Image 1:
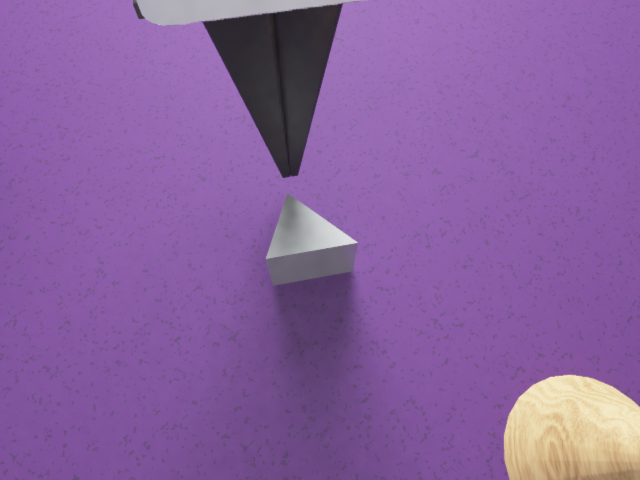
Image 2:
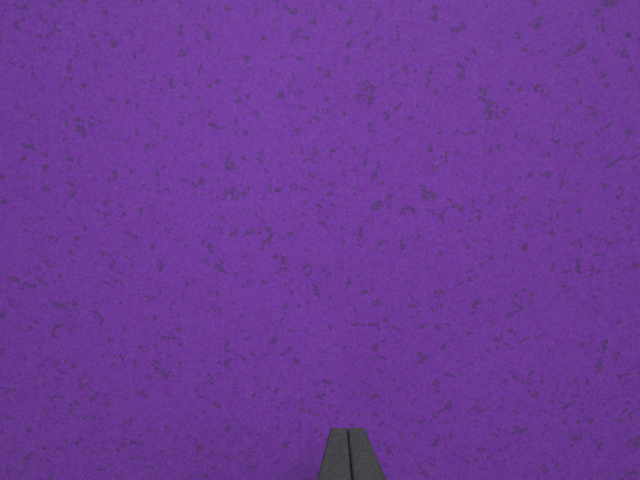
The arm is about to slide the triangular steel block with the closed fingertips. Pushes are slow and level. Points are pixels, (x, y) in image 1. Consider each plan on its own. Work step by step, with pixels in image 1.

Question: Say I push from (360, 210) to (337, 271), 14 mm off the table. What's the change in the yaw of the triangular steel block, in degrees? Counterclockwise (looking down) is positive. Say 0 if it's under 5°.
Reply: Center of mass: (304, 246)
Looking along the push, its line passes 19 mm left of the center of mass.
Pushing on the left turns it clockwise.
Answer: -44

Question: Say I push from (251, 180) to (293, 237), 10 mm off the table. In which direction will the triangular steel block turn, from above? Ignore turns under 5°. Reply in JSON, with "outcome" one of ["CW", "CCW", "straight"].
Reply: Center of mass: (304, 246)
The line of the push goes through the center of mass.
The fingertip meets that side 41° from head-on, so it slides along it, and the force ends up left of the center of mass.
That turns it clockwise.
Answer: {"outcome": "CW"}

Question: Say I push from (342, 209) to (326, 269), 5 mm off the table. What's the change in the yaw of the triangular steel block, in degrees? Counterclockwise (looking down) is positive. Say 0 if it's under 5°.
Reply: Center of mass: (304, 246)
Looking along the push, its line passes 12 mm left of the center of mass.
Pushing on the left turns it clockwise.
Answer: -40

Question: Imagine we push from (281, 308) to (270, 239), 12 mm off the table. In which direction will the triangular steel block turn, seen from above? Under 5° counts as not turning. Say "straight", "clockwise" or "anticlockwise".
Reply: Center of mass: (304, 246)
Looking along the push, its line passes 16 mm left of the center of mass.
Pushing on the left turns it clockwise.
Answer: clockwise
